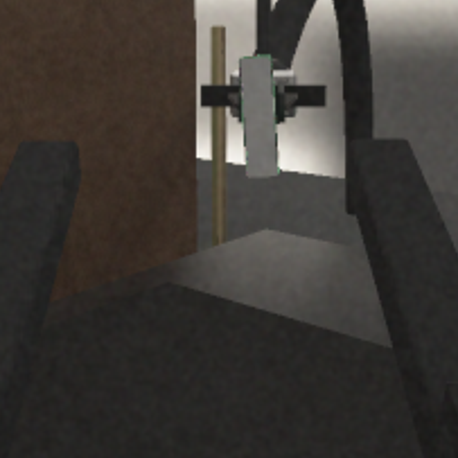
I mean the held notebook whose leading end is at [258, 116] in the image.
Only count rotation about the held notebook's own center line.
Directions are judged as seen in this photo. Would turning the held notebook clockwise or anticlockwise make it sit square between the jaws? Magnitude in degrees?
clockwise, 4°

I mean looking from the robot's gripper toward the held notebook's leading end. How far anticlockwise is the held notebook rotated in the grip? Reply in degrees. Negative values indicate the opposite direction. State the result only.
-4
